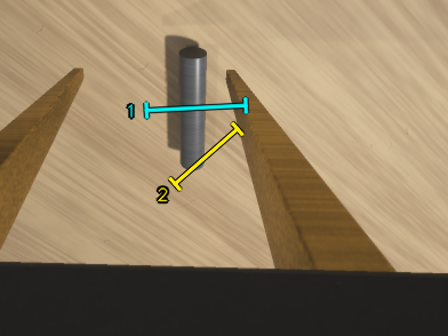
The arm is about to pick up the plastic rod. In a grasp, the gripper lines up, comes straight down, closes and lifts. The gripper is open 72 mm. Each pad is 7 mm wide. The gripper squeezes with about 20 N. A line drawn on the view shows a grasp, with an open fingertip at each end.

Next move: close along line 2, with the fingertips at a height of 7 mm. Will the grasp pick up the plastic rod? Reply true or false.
false
